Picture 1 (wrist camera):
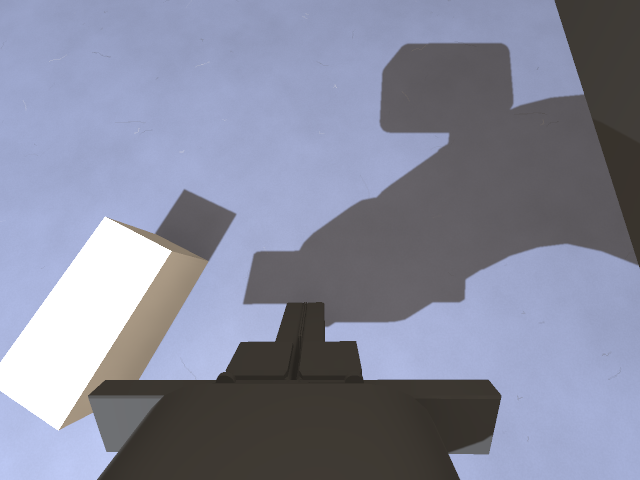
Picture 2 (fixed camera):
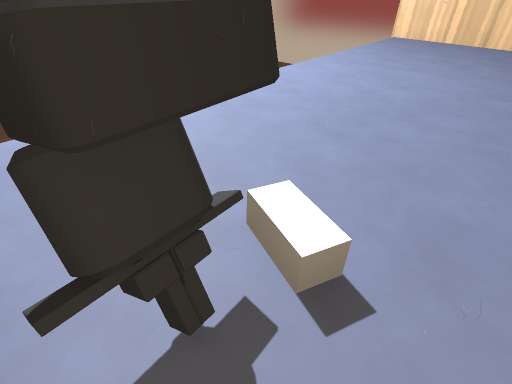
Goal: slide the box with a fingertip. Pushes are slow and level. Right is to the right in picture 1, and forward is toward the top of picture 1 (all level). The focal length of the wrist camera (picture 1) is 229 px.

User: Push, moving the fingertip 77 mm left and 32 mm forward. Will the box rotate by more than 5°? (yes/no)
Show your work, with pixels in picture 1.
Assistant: The push goes from [306, 320] to [162, 257].
In picture 1, it goes mostly left.
The center of mass is at [118, 310]. Projected to the push's height, it's at [128, 309].
The push's line passes above the center of mass.
Pushing left, above the center of mass, turns it counterclockwise.
Answer: yes

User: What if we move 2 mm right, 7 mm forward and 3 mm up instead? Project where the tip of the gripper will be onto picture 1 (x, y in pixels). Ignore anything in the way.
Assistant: [310, 305]
